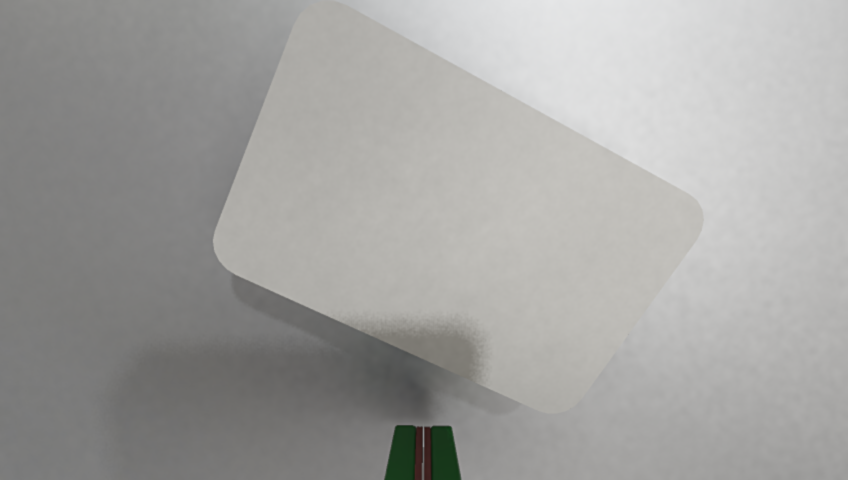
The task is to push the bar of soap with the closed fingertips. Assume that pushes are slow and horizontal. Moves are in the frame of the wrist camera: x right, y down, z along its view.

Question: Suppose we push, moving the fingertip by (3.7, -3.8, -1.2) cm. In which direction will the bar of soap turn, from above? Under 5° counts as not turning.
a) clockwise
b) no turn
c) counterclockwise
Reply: c

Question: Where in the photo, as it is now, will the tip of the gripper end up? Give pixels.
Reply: (600, 291)
